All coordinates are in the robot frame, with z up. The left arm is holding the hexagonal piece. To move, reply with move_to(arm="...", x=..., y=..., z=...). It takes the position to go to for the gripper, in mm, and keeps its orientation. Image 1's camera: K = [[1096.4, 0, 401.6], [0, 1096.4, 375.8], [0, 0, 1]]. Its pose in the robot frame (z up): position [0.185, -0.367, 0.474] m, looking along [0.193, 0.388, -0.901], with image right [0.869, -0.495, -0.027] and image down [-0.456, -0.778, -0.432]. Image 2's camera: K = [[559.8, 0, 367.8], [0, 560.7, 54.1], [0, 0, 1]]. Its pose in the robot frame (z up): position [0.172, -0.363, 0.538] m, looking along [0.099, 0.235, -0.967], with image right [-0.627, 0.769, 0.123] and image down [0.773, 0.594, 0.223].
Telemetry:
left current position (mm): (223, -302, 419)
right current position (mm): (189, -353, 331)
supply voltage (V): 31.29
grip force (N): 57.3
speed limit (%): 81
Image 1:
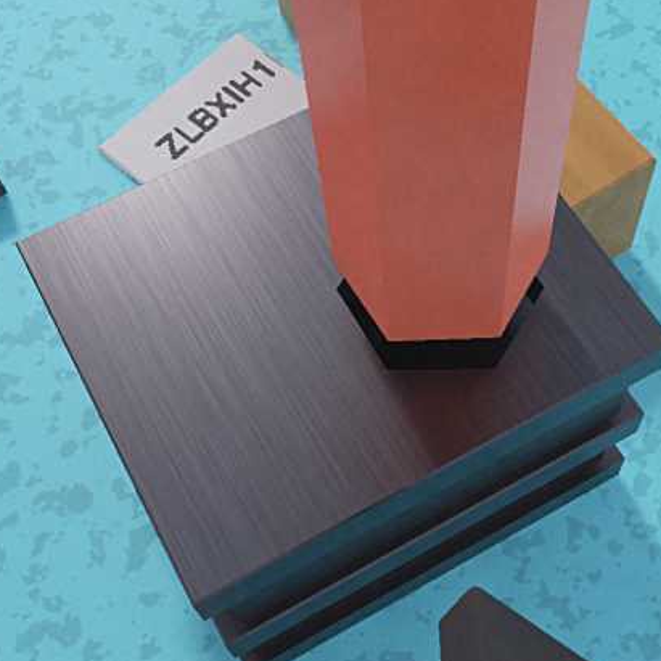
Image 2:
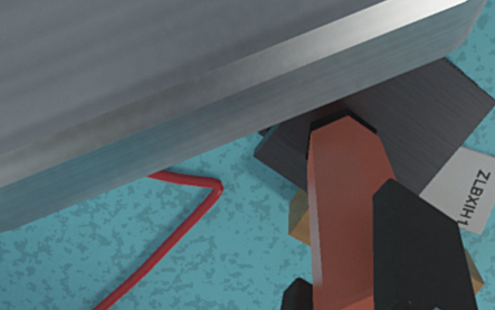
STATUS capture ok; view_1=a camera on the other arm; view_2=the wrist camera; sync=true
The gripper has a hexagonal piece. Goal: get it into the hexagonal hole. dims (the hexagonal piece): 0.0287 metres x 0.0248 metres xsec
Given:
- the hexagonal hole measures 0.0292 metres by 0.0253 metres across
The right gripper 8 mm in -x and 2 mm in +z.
move_to(arm="right", x=181, y=-353, z=333)
